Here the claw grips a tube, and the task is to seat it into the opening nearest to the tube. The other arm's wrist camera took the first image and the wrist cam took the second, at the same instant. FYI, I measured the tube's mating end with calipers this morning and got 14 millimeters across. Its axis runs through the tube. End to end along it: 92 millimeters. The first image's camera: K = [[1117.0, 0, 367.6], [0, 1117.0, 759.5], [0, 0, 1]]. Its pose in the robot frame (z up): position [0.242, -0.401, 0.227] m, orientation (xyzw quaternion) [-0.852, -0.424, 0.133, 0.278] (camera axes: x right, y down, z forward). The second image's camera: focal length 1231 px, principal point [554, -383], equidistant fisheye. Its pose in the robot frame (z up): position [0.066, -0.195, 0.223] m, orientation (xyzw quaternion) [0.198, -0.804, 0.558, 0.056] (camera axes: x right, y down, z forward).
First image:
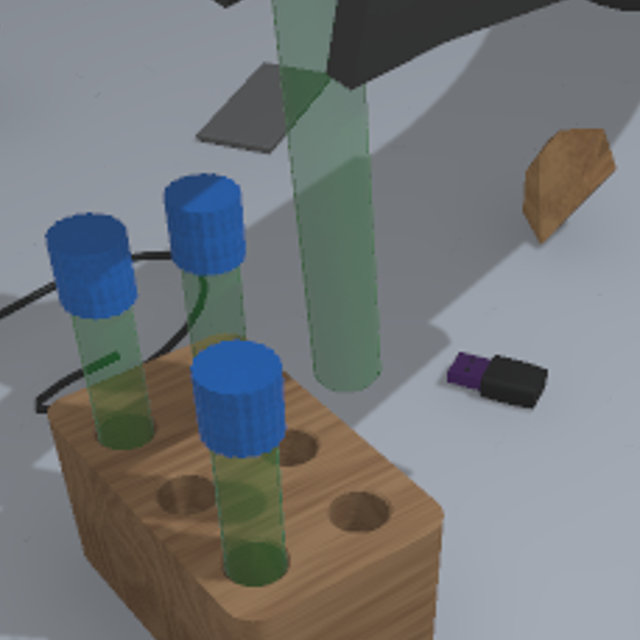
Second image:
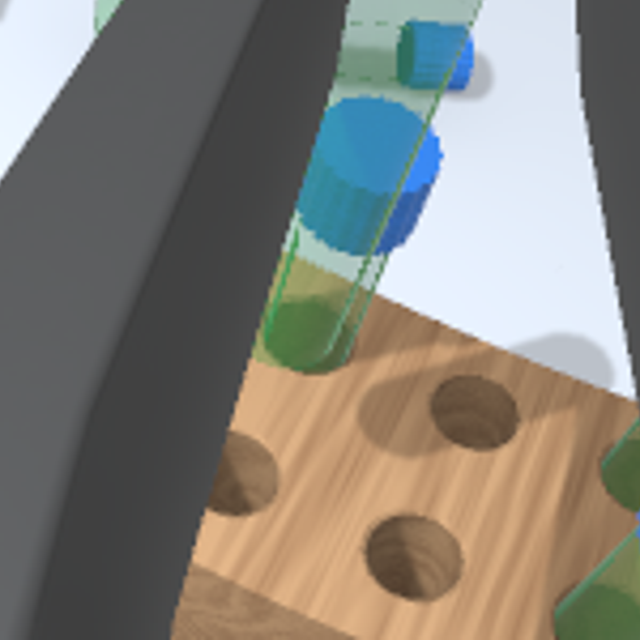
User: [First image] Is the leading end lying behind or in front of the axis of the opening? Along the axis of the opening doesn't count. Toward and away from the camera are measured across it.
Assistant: in front
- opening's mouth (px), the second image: [231, 470]
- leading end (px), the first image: [347, 373]
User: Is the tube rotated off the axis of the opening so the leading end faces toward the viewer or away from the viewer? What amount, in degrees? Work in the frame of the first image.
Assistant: away, 2°
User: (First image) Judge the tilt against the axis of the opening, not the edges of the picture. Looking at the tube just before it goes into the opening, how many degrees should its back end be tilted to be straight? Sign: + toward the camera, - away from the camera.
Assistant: -2°
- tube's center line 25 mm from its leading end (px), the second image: [325, 207]
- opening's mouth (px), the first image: [358, 509]
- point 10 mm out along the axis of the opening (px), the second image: [240, 443]
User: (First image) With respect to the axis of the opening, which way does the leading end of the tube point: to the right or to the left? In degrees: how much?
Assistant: right, 4°
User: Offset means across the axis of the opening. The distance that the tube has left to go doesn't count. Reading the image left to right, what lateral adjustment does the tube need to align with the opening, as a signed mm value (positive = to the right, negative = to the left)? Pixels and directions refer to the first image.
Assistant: +2 mm
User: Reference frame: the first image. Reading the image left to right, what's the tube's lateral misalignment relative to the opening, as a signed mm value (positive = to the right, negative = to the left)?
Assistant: -2 mm
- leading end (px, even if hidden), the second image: [279, 327]
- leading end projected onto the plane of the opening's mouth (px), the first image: [348, 516]
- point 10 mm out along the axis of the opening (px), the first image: [358, 476]
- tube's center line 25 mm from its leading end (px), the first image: [338, 261]
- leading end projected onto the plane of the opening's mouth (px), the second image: [237, 453]
